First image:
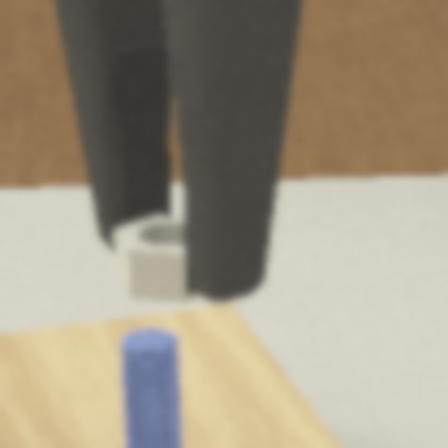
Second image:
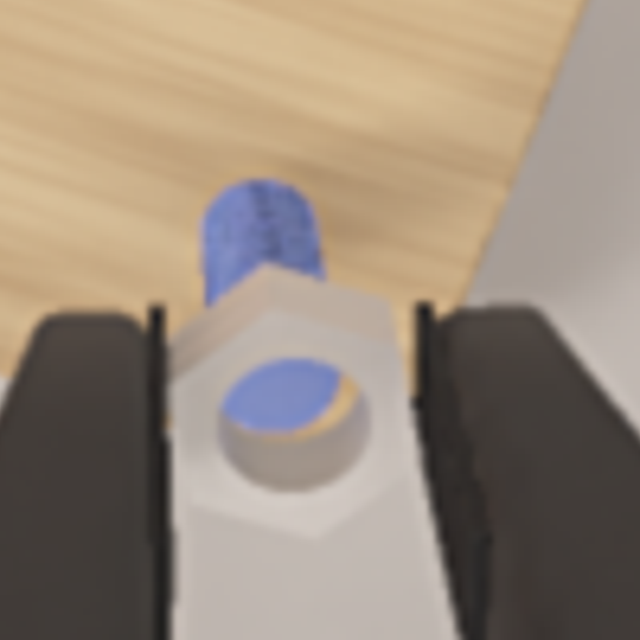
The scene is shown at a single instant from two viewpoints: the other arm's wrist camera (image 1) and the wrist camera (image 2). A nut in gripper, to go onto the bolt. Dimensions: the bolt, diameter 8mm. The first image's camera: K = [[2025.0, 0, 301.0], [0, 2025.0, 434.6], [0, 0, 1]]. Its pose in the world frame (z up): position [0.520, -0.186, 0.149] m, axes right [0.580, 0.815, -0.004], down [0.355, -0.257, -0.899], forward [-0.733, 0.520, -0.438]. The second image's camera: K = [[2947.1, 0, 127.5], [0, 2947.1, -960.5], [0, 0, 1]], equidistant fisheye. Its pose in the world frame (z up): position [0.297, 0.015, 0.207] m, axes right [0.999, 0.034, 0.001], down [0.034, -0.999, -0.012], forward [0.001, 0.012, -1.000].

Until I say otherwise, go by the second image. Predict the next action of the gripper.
Move the nut 0.7 mm left and 3.5 mm away from the camera. Then guide it straight on.
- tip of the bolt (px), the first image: [149, 338]
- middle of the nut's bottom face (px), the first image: [171, 283]
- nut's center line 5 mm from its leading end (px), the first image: [169, 247]
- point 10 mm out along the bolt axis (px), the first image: [146, 267]
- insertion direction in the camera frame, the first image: [0.00, 0.90, 0.44]
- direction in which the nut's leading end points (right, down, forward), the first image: [0.00, 0.90, 0.44]
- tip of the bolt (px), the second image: [275, 378]
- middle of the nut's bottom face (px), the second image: [287, 375]
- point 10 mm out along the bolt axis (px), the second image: [284, 452]
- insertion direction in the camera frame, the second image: [0.00, 0.01, 1.00]
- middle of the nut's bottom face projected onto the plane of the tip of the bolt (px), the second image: [281, 325]
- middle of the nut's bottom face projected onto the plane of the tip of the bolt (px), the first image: [172, 333]
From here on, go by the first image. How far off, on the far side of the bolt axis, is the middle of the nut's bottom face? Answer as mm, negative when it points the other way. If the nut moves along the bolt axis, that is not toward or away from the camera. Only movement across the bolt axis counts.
1.7
